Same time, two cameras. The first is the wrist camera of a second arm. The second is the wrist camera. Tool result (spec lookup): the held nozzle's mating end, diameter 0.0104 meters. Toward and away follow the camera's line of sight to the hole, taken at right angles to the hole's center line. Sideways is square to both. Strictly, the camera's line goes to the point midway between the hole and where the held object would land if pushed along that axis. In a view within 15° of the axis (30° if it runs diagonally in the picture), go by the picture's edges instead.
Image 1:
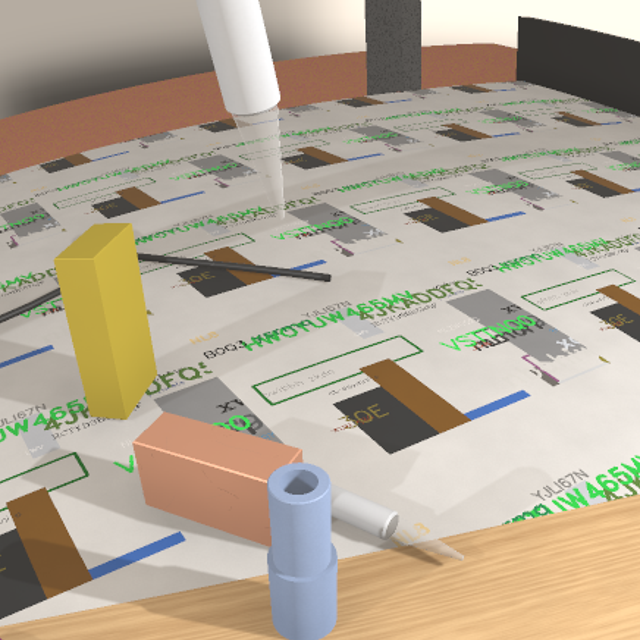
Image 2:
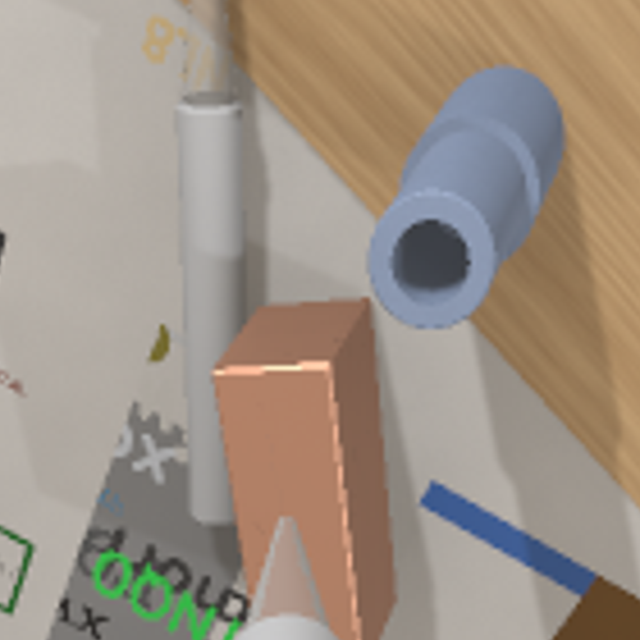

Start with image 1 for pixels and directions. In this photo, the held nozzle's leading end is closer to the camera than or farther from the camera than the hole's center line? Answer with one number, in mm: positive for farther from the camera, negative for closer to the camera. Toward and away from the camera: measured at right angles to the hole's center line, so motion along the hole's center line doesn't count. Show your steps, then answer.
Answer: Image 1: tip at [280, 217], hole at [298, 481]
Image 2: tip at [286, 525], hole at [430, 263]
Let g be the gap along the axis, d the offset away from image 1's camera, and s the offset to the right in image 1
s ≈ -1.0 mm
In image 1 it looks 64.6 mm out along the axis: 0.76 g + 0.65 d = 64.6
In image 2 it looks 29.8 mm out along the axis: 0.34 g + 0.85 d - 0.41 s = 29.8
Solving: g = 84.3 mm, d = 0.9 mm
=> 0.9
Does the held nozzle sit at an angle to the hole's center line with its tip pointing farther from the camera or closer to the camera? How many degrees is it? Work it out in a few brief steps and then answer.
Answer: If it were straight, the held nozzle would be seen about 69° from end-on
It's seen about 57° from end-on
Its back end leans 69 - 57 = 12° closer to the camera, so its tip points farther from the camera
=> Farther, 12°
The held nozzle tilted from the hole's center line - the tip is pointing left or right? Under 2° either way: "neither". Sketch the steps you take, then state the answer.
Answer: Tip at [280, 217]
50 mm back along its center line: [235, 31]
If it were straight, that would be at [266, 16]
The difference has a component of 31.2 px left
At about 4.73 px/mm, that's 31.2 / 4.73 = 6.6 mm
Its back end leans asin(6.6 / 50) = 8° that way, so its tip points right
=> Right
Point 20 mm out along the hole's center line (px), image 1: [296, 429]
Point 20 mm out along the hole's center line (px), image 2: [403, 310]
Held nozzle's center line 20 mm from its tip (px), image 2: [286, 610]
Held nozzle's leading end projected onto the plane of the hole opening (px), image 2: [429, 272]
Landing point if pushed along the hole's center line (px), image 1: [295, 480]
